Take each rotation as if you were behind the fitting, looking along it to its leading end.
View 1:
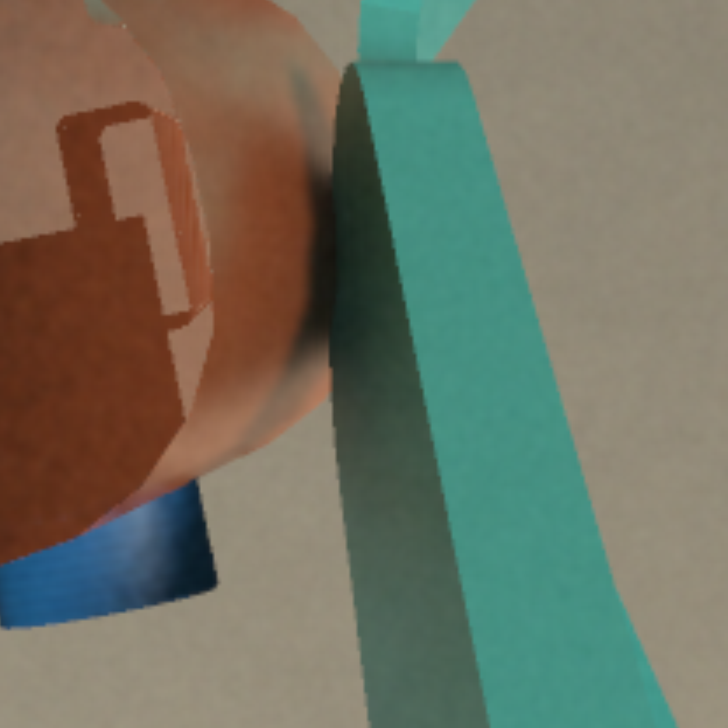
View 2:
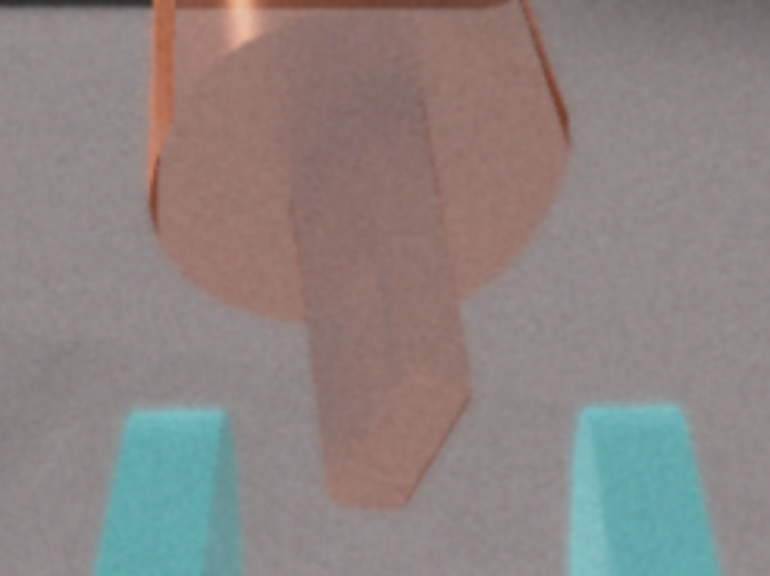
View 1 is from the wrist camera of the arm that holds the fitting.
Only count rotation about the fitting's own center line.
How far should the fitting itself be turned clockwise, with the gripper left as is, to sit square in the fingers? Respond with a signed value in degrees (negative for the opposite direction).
11.0
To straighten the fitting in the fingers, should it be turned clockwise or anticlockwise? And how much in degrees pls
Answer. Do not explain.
clockwise, 11.0°
